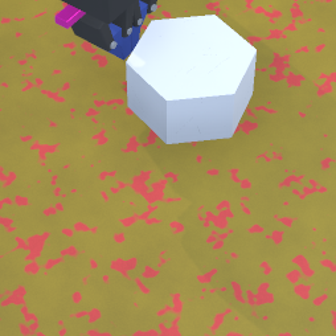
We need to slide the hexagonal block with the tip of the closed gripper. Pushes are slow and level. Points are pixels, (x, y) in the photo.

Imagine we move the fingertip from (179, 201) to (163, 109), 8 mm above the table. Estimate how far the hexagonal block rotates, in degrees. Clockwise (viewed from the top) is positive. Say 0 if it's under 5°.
29
